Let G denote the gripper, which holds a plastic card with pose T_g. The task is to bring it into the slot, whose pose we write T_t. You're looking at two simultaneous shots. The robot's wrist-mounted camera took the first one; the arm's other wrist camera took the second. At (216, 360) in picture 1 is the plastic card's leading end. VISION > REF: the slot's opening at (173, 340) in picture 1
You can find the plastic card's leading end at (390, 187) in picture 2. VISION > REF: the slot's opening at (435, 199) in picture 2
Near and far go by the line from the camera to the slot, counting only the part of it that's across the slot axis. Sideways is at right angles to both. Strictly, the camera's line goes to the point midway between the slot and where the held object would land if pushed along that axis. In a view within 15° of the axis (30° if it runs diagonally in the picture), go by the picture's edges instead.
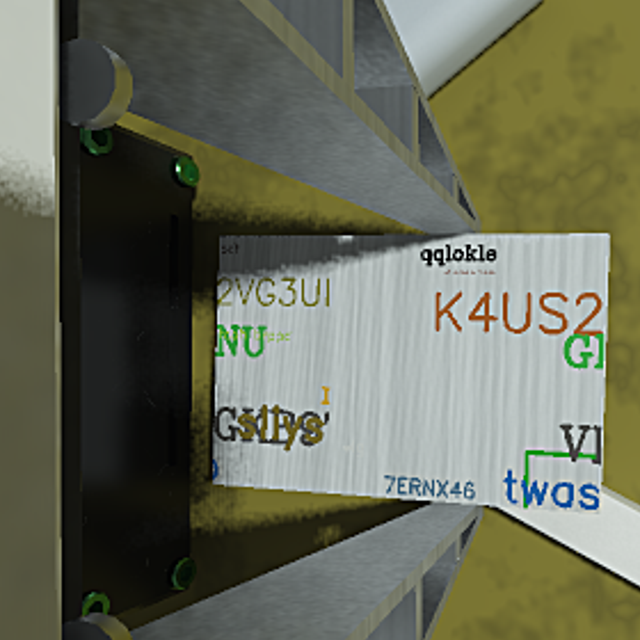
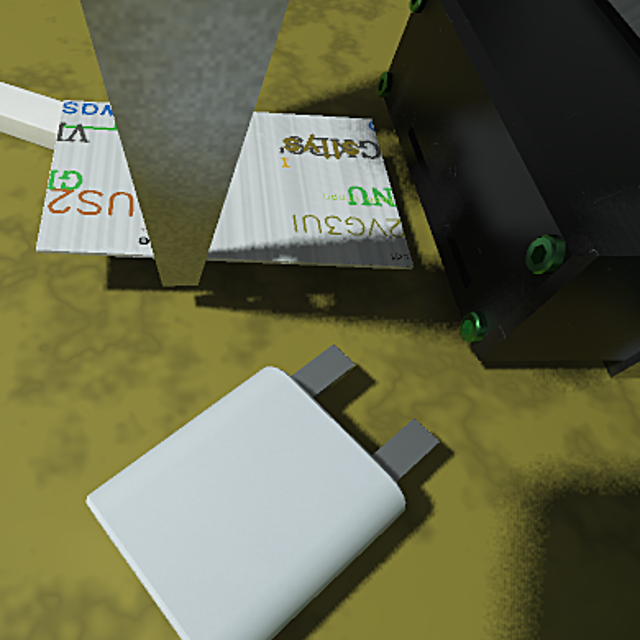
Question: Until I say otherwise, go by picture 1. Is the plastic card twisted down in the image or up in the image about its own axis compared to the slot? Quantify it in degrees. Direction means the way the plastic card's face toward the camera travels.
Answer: 0°
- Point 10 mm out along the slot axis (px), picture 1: (213, 340)
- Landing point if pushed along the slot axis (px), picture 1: (172, 359)
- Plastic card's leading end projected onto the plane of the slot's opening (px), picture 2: (431, 187)
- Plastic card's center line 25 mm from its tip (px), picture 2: (294, 181)
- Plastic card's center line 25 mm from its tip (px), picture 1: (320, 363)
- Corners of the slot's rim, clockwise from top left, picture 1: (169, 213), (178, 216), (176, 465), (167, 467)
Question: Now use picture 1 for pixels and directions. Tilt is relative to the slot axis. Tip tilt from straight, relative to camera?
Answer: 2° away from the camera.
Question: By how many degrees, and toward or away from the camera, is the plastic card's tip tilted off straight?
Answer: 2 degrees, away from the camera.
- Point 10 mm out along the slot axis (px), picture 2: (397, 199)
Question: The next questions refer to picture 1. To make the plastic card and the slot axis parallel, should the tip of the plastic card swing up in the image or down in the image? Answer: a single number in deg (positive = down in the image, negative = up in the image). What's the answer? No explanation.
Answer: +1
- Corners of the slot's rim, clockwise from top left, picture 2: (411, 125), (471, 282), (465, 289), (407, 133)
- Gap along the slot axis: 11 mm
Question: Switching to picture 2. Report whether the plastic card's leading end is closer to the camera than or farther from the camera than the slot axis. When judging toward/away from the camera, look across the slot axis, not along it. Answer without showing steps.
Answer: Farther
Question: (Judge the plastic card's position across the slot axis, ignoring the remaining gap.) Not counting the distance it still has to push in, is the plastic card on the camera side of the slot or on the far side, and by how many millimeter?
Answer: On the far side, 3 mm.
